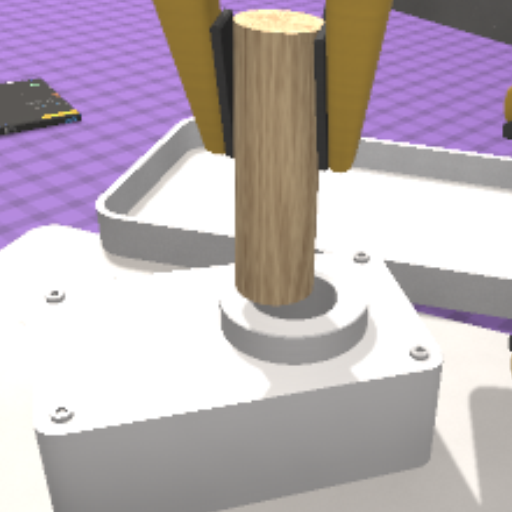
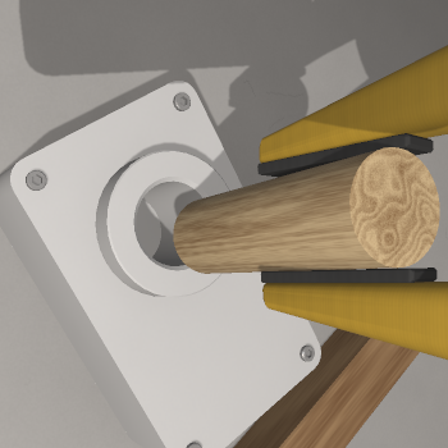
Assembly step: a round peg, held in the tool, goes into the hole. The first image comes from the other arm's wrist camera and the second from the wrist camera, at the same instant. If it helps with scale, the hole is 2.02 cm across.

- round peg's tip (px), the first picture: (274, 284)
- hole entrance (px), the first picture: (294, 292)
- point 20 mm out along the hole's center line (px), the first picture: (295, 217)
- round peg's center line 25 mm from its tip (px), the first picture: (276, 182)
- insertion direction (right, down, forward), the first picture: [-0.07, 0.83, 0.56]
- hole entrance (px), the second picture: (177, 223)
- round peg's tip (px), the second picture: (207, 236)
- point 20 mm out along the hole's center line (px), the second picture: (222, 216)
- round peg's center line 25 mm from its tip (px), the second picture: (267, 227)
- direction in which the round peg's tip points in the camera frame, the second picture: [-0.43, 0.02, 0.90]
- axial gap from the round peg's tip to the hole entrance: 4.8 mm
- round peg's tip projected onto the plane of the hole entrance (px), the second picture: (196, 237)
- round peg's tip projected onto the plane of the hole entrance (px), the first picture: (274, 302)
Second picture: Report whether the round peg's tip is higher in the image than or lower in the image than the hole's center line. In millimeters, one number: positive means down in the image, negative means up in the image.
+3.9
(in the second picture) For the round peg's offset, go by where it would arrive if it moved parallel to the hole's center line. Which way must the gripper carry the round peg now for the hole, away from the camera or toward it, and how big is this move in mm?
Toward the camera, 4.9 mm.
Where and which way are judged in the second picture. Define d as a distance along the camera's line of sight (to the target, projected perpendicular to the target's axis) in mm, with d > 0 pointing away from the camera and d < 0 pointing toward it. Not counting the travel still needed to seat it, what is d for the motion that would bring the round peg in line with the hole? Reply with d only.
-4.9
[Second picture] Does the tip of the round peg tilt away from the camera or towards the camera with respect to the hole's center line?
away
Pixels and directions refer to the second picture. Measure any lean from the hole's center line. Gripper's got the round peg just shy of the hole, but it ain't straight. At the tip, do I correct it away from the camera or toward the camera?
Toward
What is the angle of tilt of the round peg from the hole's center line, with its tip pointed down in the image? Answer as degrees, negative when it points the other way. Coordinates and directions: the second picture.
+1
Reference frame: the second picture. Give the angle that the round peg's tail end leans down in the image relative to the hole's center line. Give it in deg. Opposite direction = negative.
-1
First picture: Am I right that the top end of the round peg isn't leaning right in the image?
No
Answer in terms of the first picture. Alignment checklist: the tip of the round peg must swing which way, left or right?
right
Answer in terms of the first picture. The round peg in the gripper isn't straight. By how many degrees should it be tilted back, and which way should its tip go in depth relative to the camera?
2°, tip away from the camera
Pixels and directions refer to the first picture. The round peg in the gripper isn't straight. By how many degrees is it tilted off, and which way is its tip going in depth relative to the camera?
2°, tip toward the camera
